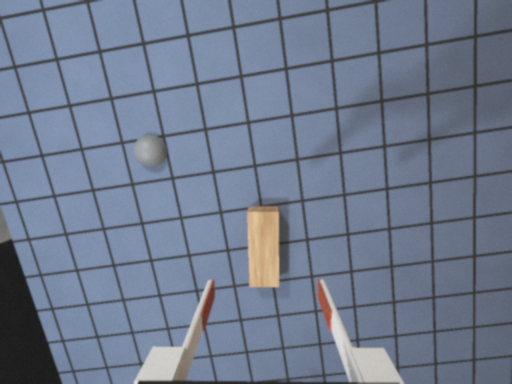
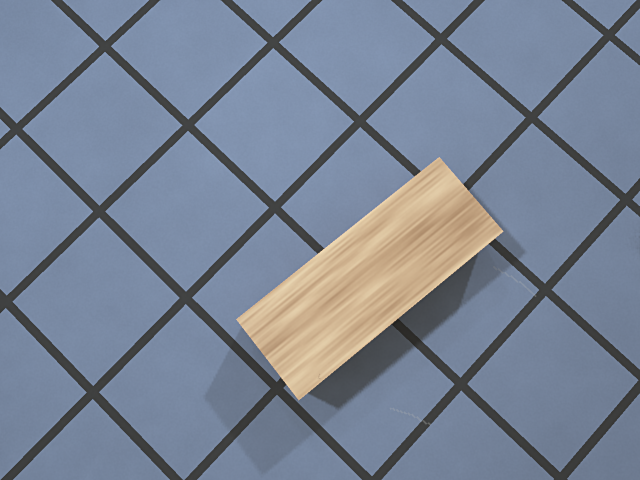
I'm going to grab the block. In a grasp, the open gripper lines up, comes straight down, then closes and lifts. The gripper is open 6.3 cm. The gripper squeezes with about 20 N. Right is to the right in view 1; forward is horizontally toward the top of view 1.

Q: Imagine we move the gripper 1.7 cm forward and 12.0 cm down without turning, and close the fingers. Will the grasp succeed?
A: Yes.

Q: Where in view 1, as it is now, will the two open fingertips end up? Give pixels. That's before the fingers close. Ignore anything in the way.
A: (235, 209) and (295, 209)

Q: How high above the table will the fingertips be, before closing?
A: 1.3 cm

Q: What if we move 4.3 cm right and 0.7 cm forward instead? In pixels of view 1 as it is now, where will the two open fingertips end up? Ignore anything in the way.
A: (284, 279) and (389, 278)

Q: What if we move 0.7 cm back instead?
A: (215, 297) and (317, 297)

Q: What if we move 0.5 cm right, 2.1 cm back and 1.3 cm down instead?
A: (226, 306) and (320, 306)

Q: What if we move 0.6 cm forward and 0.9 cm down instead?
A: (217, 271) and (315, 271)
